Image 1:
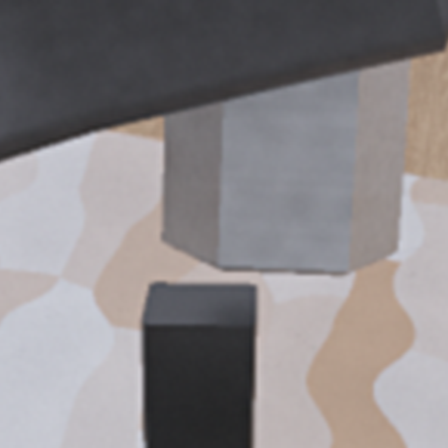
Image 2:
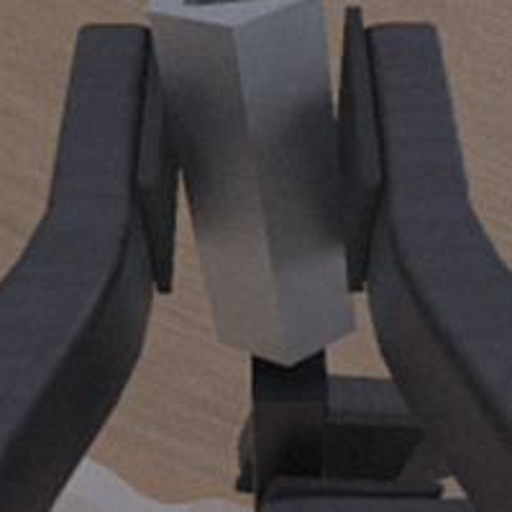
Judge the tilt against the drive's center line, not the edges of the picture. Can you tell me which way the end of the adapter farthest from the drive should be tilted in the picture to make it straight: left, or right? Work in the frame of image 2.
Right

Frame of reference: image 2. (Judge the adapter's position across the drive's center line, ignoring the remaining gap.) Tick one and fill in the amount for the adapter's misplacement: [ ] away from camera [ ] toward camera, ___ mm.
Away from camera, 4.4 mm
